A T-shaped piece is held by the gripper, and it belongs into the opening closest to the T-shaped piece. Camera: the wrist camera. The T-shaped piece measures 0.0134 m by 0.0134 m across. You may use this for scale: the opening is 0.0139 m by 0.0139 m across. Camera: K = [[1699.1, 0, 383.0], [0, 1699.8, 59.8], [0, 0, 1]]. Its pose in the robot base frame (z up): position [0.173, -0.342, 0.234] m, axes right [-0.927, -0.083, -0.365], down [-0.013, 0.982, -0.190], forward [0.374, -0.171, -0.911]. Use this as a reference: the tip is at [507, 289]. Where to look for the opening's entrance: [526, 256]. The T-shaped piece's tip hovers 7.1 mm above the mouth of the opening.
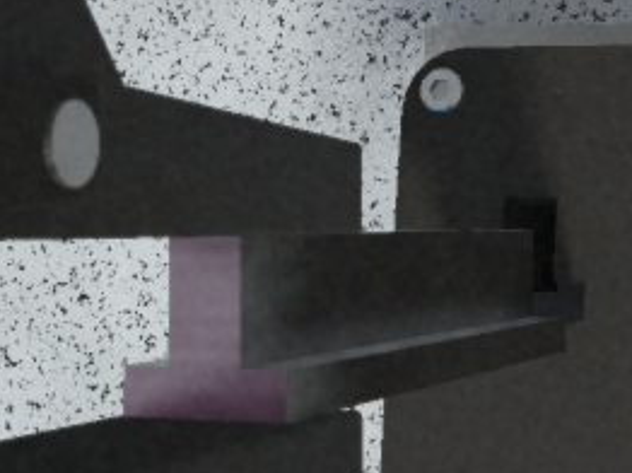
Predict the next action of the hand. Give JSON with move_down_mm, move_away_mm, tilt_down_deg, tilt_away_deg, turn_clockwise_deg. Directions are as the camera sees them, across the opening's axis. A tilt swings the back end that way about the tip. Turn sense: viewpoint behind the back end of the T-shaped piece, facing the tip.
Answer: {"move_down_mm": -4.2, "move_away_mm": 1.0, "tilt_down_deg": -6, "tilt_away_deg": 1, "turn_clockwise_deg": 1}

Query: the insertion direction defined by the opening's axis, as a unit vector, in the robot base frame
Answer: [0.00, 0.00, -1.00]

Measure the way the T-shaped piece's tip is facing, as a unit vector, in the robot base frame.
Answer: [0.00, -0.10, -0.99]
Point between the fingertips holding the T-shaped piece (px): [267, 319]
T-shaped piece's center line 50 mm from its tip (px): [327, 311]
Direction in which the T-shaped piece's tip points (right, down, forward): [0.38, 0.09, 0.92]
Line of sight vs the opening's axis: 17 deg
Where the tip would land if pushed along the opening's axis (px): [526, 293]
